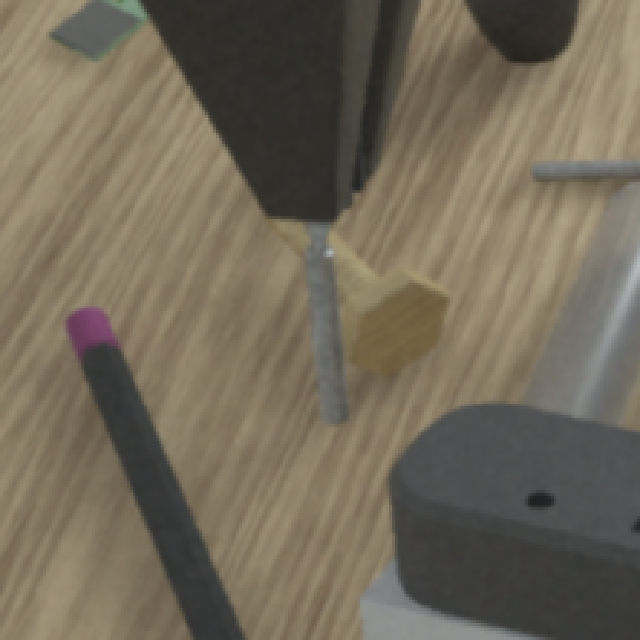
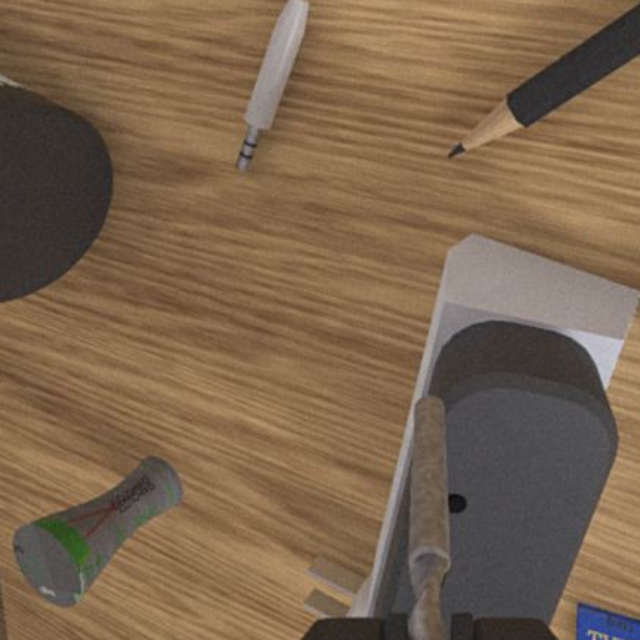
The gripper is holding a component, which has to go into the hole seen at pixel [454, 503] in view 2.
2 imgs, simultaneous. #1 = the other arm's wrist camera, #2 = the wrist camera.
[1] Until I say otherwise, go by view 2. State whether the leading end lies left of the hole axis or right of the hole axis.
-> left

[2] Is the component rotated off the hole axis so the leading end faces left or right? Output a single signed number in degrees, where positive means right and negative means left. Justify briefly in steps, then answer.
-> Leading end at (429, 406)
30 mm back along its center line: (429, 587)
If it were straight, that would be at (411, 587)
The difference has a component of 17.5 px right
At about 10.61 px/mm, that's 17.5 / 10.61 = 1.6 mm
Its back end leans asin(1.6 / 30) = 3° that way, so its leading end points left
=> -3

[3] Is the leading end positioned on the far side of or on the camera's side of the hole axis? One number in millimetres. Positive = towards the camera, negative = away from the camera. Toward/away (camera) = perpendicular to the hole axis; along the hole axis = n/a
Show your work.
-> View 2: leading end at (429, 406), hole at (454, 503)
View 1: leading end at (335, 419), hole at (539, 500)
Let g be the gap along the axis, d the offset away from view 2's camera, and s the offset to the right in view 2
s ≈ -4.6 mm
In view 2 it looks -12.2 mm out along the axis: 0.66 g + 0.75 d + 0.02 s = -12.2
In view 1 it looks 13.5 mm out along the axis: 0.8 g - 0.17 d + 0.57 s = 13.5
Solving: g = 14.1 mm, d = -28.5 mm
=> 28.5
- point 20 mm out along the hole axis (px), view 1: (534, 389)
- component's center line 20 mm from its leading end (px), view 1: (323, 296)
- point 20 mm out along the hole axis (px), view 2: (451, 601)
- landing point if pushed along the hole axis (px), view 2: (434, 355)
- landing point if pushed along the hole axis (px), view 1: (344, 497)
